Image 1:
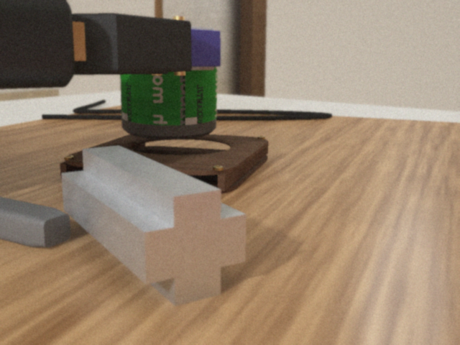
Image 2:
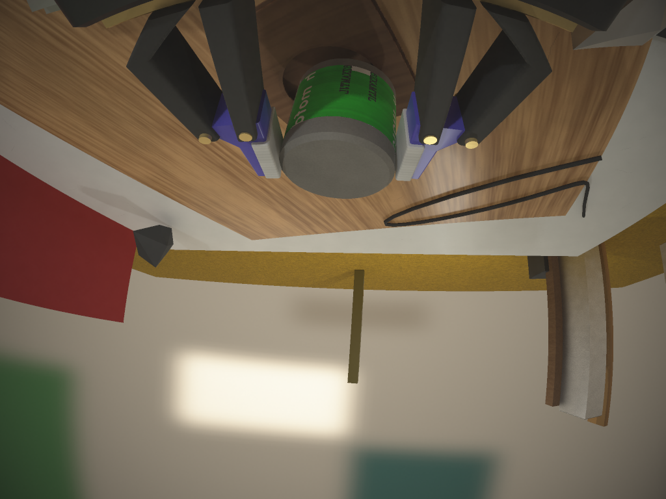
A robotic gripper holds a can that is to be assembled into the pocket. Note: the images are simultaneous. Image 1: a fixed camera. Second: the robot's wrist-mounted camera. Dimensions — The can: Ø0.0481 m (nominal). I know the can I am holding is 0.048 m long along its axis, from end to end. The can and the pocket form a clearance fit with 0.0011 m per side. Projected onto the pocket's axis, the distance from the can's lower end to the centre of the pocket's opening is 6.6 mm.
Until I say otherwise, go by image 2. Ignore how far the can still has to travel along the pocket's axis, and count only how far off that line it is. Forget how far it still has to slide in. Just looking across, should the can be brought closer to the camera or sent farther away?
farther away
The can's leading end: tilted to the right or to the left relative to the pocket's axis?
Right
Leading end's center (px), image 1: (169, 129)
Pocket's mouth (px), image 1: (181, 144)
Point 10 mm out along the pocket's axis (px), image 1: (180, 125)
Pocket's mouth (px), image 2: (331, 85)
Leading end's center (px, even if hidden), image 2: (347, 94)
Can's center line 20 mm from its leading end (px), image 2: (342, 122)
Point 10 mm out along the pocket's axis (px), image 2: (329, 98)
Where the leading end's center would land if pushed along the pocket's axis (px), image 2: (347, 85)
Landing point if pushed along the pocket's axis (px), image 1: (169, 142)
